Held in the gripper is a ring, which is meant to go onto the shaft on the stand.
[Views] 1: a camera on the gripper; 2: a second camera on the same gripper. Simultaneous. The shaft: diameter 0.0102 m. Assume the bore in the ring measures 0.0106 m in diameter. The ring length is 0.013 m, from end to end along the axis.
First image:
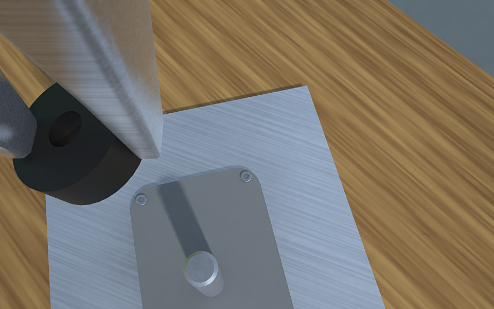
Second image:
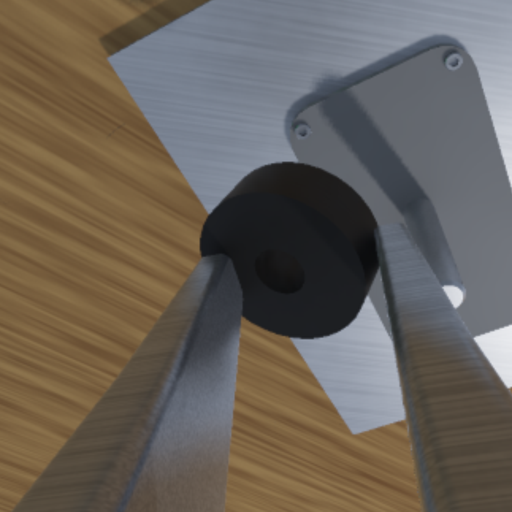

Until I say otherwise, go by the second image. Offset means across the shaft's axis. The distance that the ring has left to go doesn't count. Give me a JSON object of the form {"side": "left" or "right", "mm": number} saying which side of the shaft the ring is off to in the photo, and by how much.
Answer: {"side": "left", "mm": 30.3}

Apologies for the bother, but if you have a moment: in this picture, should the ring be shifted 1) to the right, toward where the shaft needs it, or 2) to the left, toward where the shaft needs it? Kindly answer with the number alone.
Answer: 1

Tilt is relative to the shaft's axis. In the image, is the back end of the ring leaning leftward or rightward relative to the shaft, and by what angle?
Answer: Leftward, 20°

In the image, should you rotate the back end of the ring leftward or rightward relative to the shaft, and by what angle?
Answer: Rightward, 20°

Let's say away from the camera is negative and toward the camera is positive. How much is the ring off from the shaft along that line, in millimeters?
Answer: +32.8 mm

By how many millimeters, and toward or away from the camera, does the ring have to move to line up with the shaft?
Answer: 32.8 mm away from the camera.
